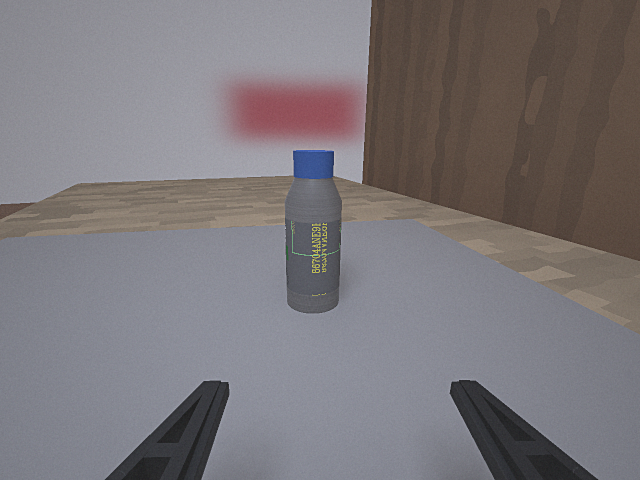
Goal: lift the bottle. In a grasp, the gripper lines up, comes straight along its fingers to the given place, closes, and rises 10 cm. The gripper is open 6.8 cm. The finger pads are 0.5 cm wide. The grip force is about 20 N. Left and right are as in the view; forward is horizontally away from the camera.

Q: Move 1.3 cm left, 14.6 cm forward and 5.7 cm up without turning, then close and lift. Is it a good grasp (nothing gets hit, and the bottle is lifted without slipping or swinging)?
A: Yes
